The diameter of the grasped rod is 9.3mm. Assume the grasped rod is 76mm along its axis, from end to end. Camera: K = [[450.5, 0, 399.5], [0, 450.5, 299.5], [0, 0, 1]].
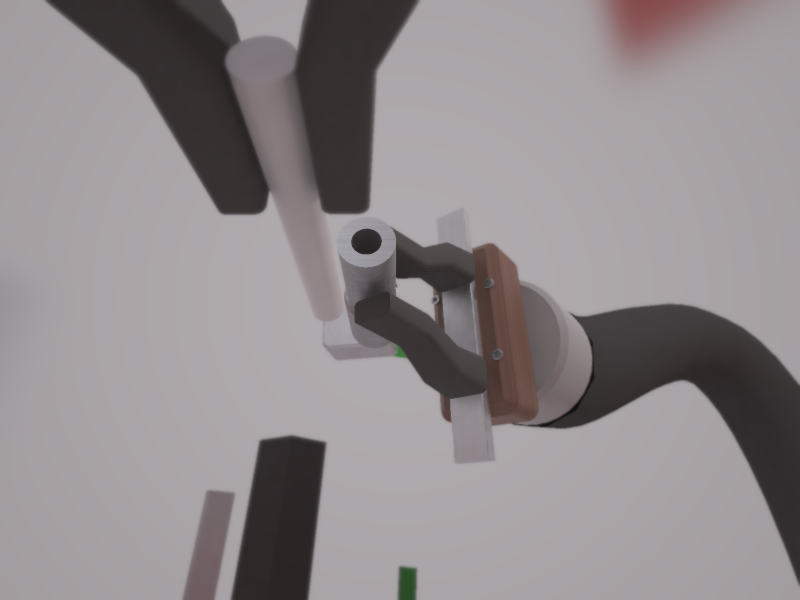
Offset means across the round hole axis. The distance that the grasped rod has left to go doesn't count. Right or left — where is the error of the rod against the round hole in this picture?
Left
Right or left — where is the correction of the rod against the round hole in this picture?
Right
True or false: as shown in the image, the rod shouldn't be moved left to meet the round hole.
True
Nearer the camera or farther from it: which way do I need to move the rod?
Farther from it.
